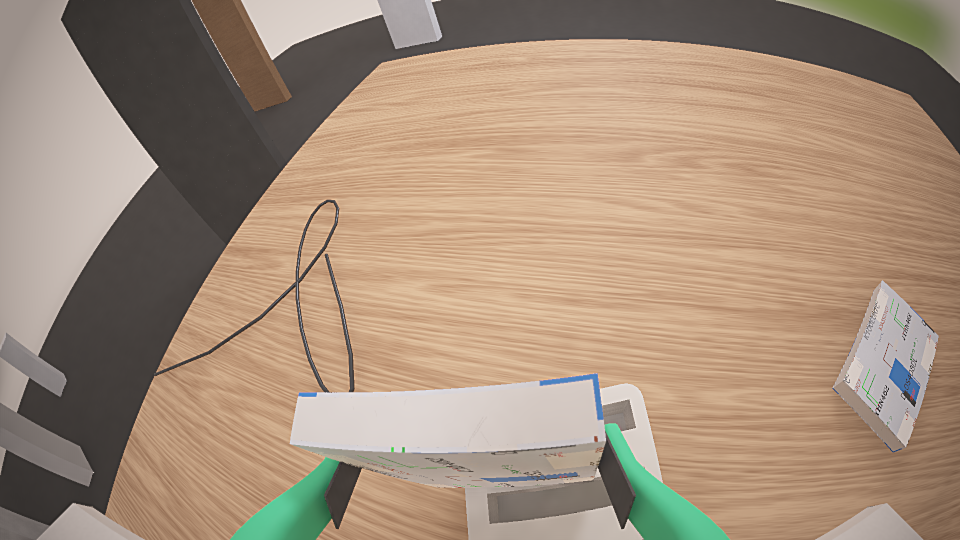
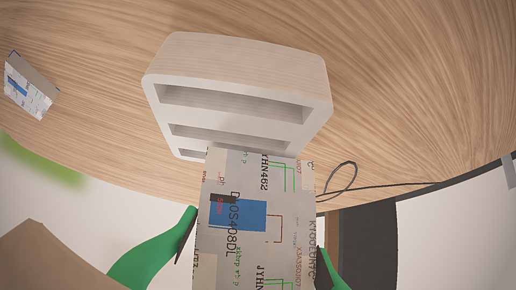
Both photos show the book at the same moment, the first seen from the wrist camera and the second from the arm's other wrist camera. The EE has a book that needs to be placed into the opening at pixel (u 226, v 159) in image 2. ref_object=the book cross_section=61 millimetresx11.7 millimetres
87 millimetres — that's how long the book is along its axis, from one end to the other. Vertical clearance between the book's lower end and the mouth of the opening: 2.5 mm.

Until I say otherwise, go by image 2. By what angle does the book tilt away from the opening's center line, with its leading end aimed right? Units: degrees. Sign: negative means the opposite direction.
-2.0

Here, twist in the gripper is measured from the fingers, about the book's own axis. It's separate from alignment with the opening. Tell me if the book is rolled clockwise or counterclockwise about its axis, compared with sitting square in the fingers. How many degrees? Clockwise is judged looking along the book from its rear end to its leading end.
0.2° clockwise

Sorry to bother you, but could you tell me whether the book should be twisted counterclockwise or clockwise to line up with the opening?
Counterclockwise

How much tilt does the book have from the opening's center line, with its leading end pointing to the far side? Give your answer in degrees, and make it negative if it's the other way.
-0.2

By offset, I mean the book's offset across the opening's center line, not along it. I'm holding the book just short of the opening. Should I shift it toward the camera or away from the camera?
I should shift it away from the camera.

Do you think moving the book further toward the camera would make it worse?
Yes
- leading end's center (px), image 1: (512, 472)
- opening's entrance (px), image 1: (557, 429)
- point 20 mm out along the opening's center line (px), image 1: (556, 417)
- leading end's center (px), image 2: (261, 158)
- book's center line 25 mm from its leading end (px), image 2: (259, 202)
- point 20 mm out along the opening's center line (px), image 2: (221, 189)
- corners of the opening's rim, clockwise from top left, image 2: (177, 147), (276, 162), (271, 169), (181, 155)
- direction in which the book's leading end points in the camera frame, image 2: [0.05, -0.89, 0.45]
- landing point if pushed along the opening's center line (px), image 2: (261, 154)
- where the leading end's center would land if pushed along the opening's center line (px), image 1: (513, 472)
